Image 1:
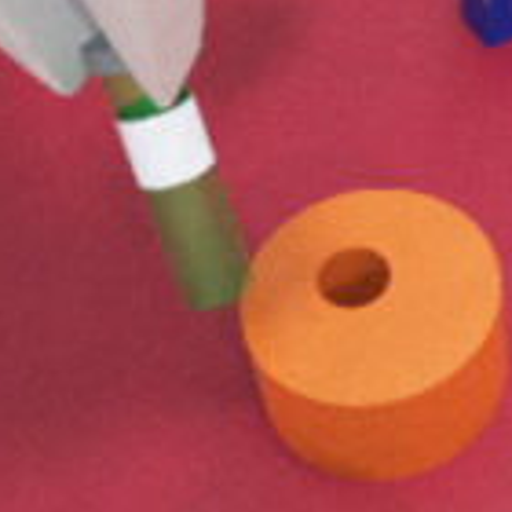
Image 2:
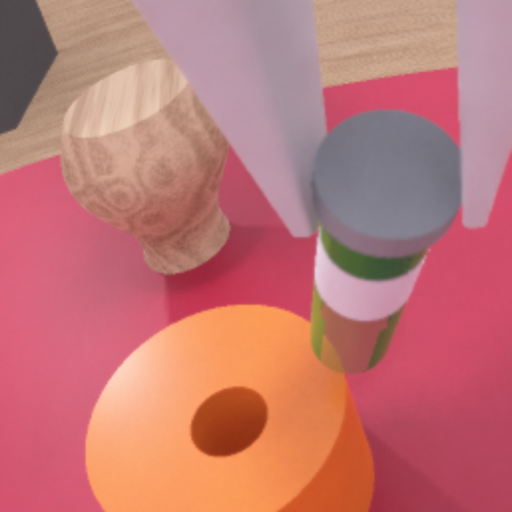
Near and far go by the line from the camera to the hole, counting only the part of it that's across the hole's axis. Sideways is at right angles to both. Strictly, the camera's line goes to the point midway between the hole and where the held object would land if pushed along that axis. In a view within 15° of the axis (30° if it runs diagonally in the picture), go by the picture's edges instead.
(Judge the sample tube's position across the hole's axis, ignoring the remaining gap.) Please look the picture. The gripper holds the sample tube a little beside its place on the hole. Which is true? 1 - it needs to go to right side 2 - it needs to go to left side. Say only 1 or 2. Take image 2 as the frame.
2
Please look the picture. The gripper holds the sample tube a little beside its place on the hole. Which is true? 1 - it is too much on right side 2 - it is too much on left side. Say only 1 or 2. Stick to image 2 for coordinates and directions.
1
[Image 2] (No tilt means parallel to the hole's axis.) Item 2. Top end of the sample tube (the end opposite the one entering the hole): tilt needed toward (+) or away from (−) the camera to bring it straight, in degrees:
-25°
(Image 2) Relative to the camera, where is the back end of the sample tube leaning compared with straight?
Toward the camera
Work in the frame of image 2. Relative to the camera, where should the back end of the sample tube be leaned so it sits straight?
Away from the camera
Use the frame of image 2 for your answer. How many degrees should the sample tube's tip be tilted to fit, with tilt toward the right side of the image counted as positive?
6°
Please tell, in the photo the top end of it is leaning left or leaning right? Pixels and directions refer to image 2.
right
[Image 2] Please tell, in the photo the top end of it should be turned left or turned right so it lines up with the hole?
left
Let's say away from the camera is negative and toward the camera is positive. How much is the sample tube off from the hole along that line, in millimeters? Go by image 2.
-1.7 mm
